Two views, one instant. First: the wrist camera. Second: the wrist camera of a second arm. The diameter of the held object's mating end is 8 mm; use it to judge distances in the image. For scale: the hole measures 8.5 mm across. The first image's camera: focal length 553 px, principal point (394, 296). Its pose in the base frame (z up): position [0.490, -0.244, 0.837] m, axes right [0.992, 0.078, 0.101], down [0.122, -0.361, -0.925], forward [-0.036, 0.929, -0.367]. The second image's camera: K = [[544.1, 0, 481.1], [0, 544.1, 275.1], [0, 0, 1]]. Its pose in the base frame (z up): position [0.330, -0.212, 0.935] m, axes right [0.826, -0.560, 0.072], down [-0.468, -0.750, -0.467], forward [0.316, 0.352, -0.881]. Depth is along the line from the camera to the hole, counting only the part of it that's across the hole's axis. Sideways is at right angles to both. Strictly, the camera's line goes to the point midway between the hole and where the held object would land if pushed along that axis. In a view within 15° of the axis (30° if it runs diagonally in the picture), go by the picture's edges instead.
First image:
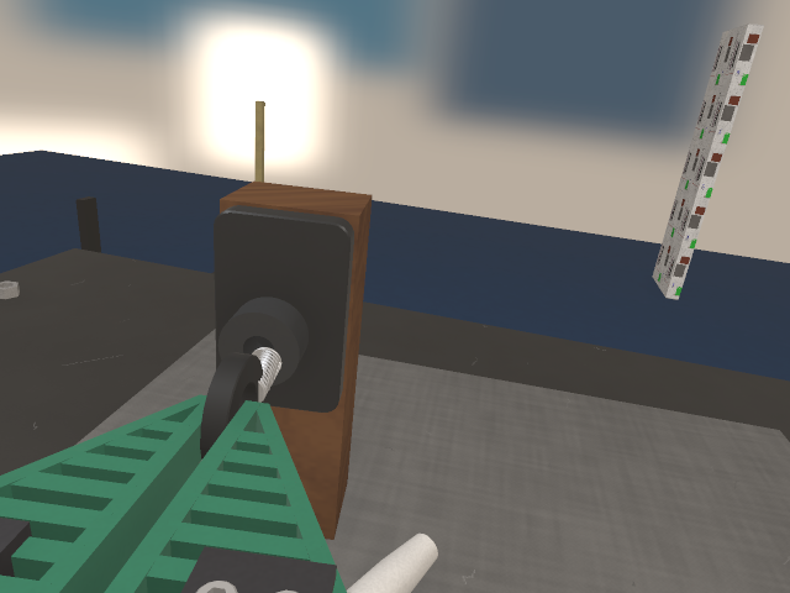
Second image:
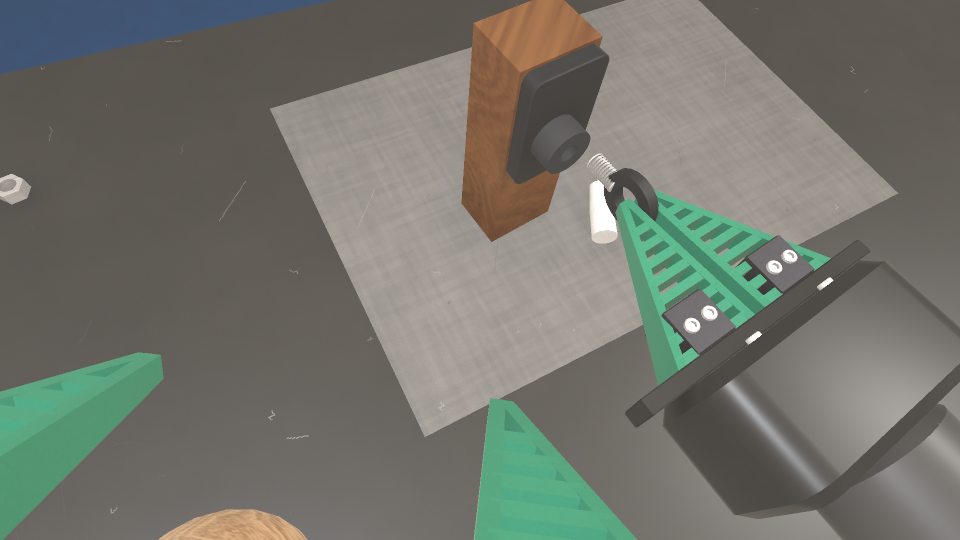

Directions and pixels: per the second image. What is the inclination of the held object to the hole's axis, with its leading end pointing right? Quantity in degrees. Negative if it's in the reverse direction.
0
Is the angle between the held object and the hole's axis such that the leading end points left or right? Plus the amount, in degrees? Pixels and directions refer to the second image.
0 degrees
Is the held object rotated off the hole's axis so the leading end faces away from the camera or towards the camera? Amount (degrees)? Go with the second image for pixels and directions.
Towards, 1 degree
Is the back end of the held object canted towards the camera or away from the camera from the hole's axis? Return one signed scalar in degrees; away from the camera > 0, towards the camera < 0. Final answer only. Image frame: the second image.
+1
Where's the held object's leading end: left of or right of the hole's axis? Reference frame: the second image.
Right
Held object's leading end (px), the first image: (266, 360)
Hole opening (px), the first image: (258, 350)
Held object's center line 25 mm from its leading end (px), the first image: (230, 420)
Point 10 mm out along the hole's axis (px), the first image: (246, 369)
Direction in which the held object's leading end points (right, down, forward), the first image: [0.08, -0.37, 0.92]
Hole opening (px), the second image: (568, 153)
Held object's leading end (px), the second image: (594, 160)
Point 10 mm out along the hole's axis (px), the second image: (584, 170)
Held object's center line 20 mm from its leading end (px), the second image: (626, 196)
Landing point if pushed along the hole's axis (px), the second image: (579, 144)
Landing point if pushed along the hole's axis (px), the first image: (277, 344)
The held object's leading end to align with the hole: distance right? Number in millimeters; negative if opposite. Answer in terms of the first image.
-3.1
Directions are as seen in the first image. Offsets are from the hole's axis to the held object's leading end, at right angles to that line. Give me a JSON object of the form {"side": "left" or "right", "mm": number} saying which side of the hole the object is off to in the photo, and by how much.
{"side": "right", "mm": 3.1}
